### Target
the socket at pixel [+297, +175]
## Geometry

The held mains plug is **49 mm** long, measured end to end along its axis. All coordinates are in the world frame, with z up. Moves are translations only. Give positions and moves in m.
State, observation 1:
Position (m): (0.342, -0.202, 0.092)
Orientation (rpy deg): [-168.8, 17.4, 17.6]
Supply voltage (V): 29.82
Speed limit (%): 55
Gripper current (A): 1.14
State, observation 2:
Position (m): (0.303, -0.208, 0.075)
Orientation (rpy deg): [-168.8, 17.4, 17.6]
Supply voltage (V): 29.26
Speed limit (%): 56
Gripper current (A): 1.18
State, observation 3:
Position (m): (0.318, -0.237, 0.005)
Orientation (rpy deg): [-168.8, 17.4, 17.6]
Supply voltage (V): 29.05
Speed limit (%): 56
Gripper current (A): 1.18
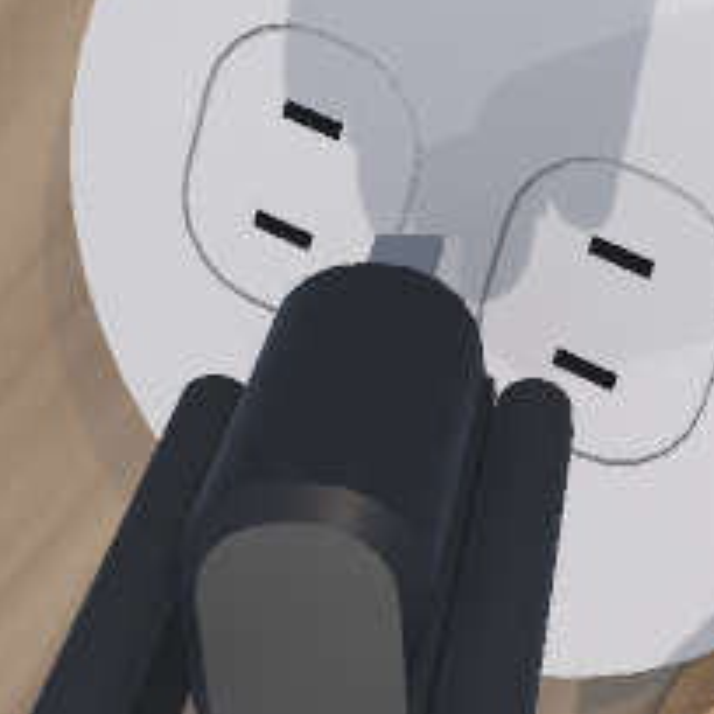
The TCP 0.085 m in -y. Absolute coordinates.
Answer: (0.318, -0.322, 0.005)
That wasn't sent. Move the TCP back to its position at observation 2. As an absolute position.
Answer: (0.303, -0.208, 0.075)
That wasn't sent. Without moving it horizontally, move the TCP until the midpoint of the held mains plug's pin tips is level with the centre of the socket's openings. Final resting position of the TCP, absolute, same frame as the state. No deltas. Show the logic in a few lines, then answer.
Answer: Now at (0.318, -0.237, 0.005)
Move by (0.000, 0.000, -0.005)
x: 0.318 + 0.000 = 0.318
y: -0.237 + 0.000 = -0.237
z: 0.005 - 0.005 = 0.000
=> (0.318, -0.237, 0.000)
